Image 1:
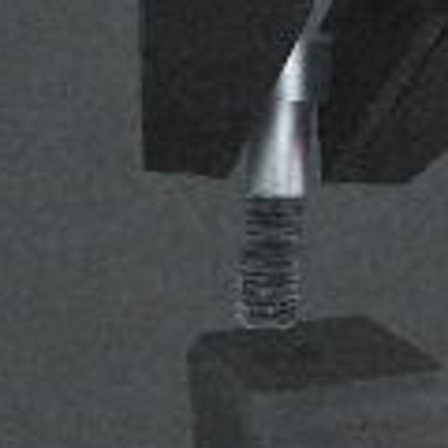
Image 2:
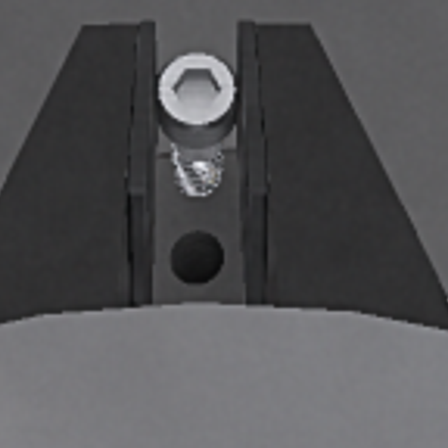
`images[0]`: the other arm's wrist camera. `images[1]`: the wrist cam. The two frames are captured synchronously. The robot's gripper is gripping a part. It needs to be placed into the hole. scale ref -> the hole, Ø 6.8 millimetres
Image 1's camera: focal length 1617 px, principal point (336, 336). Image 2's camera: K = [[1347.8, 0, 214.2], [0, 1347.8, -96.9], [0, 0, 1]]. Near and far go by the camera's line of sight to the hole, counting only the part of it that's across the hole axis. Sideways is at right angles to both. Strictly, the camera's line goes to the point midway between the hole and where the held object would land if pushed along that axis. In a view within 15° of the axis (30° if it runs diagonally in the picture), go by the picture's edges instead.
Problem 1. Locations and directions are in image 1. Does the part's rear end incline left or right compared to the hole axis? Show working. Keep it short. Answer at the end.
Tip at (264, 323)
20 mm back along its center line: (281, 116)
If it were straight, that would be at (249, 115)
The difference has a component of 32.0 px right
At about 10.66 px/mm, that's 32.0 / 10.66 = 3.0 mm
Its rear end leans asin(3.0 / 20) = 9° that way, so its tip points left
Final answer: right

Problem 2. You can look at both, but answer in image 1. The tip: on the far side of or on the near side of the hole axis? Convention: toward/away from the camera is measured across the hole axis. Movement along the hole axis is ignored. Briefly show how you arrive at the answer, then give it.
Image 1: tip at (264, 323), hole at (287, 355)
Image 2: tip at (197, 174), hole at (196, 257)
Let g be the gap along the axis, d the offset away from image 1's camera, and s the offset to the right in image 1
s ≈ -2.0 mm
In image 1 it looks 3.3 mm out along the axis: 0.97 g + 0.23 d = 3.3
In image 2 it looks 9.0 mm out along the axis: 0.35 g + 0.75 d - 0.56 s = 9.0
Solving: g = 1.0 mm, d = 10.0 mm
Final answer: far side

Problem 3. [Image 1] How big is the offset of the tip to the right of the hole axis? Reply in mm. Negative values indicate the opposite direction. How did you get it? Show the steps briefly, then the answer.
Tip at (264, 323), hole at (287, 355)
Gap along the axis ≈ 0.9 mm
Pushed straight in, it lands at (264, 332)
Its miss has a component of 21.4 px left
Scale that way ≈ 10.67 px/mm
Offset = 21.4 / 10.67 = 2.0 mm
Final answer: -2.0
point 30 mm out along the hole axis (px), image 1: (264, 19)
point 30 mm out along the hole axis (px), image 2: (153, 164)
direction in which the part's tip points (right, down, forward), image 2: [-0.01, 0.51, 0.86]
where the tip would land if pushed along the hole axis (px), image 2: (199, 177)
